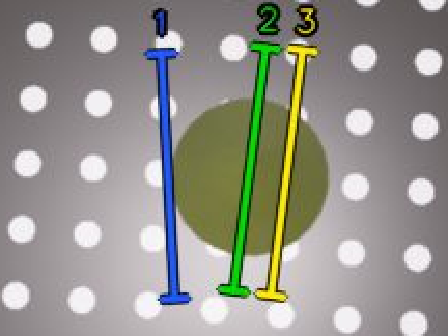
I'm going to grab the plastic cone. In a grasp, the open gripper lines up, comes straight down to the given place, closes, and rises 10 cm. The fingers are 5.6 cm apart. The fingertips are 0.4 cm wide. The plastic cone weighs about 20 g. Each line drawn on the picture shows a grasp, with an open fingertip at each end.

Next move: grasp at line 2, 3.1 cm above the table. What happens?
It's held firmly, and lifts cleanly.
